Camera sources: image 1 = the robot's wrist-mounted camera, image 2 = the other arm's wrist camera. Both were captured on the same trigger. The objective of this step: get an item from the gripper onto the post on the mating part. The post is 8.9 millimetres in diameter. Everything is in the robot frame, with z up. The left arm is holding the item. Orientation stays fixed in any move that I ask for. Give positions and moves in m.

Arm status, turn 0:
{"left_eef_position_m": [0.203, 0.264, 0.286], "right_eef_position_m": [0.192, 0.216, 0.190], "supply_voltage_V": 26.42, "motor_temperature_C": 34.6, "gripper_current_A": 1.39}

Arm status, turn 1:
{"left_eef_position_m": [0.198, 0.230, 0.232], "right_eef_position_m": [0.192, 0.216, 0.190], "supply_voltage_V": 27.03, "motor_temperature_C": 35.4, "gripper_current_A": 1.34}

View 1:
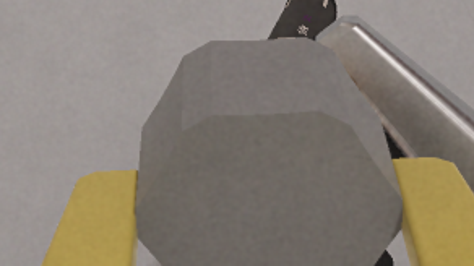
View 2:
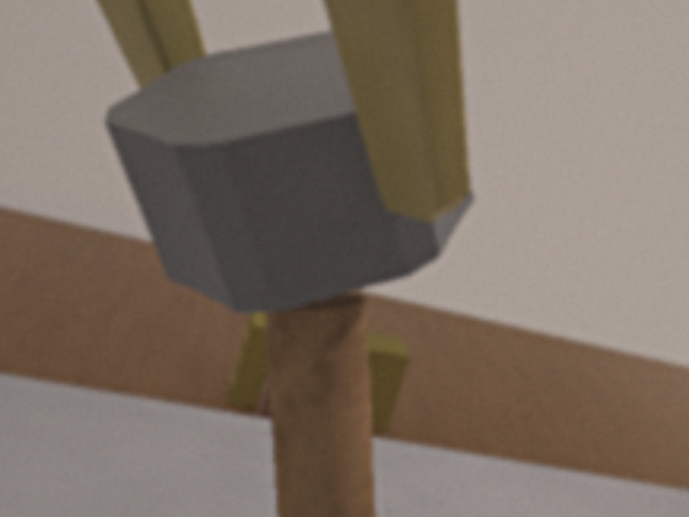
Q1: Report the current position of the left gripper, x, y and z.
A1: [0.198, 0.230, 0.232]

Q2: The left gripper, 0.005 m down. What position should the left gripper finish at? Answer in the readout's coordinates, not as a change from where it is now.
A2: [0.198, 0.230, 0.227]

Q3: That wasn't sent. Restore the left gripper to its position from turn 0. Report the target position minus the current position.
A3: [0.005, 0.034, 0.054]
